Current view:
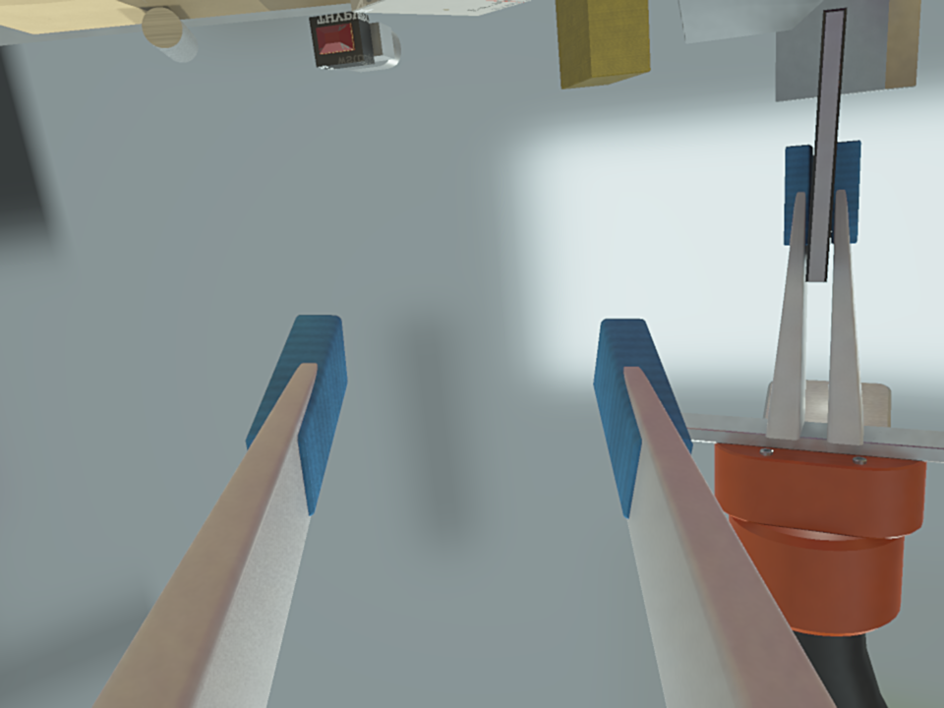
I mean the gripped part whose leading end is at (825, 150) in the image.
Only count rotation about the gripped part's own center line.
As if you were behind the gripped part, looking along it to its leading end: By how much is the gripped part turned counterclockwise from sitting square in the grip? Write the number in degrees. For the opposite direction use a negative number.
2
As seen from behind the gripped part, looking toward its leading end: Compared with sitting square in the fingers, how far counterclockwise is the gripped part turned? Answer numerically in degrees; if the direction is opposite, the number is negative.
2
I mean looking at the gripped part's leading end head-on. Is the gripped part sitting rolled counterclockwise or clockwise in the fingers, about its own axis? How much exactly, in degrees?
2° clockwise
